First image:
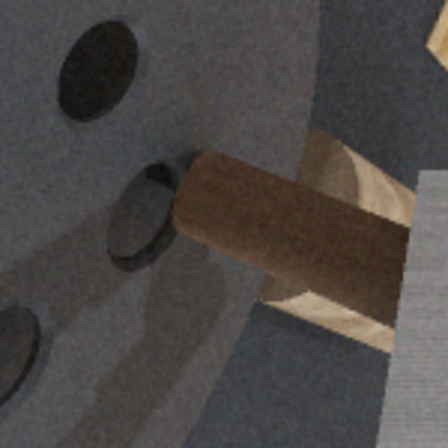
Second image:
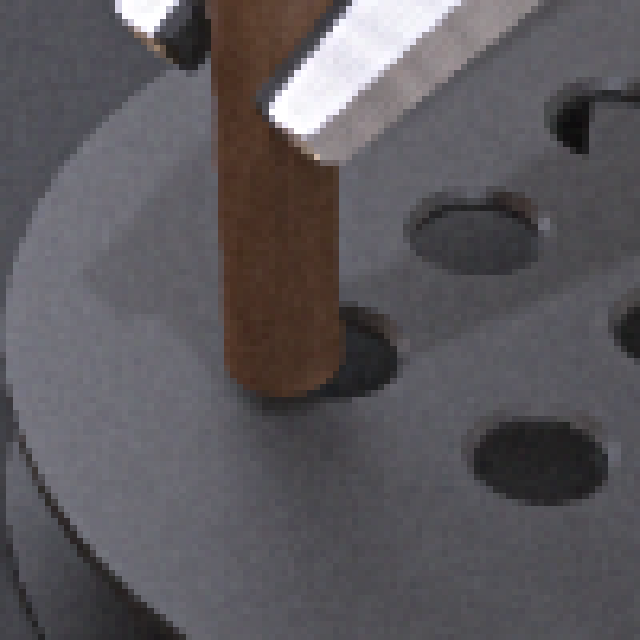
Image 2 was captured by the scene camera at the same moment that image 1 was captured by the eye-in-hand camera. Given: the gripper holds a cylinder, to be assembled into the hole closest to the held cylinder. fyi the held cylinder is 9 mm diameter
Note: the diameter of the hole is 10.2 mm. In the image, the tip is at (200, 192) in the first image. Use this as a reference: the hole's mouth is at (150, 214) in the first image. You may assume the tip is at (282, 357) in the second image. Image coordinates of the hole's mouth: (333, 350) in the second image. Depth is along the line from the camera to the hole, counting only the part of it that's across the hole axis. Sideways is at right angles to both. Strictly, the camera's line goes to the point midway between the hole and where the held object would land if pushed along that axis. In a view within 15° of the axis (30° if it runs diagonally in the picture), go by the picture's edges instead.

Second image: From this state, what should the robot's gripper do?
Tilt the cylinder's tail end 3 deg right, pivoting on its tip. Move the cylinder 0.4 cm right and 0.4 cm away from the camera. Then push it straight in.
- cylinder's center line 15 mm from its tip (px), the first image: (311, 238)
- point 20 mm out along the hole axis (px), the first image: (293, 284)
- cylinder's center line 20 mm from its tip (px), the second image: (276, 151)
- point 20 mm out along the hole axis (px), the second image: (343, 143)
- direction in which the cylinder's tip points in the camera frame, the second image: [0.10, 0.74, 0.66]
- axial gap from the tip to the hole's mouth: 0.2 cm
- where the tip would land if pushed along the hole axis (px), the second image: (281, 378)
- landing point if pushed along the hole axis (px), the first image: (186, 185)
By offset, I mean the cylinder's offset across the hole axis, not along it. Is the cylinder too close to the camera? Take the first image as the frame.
No.
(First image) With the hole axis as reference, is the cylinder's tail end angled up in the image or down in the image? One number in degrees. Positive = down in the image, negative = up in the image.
-1
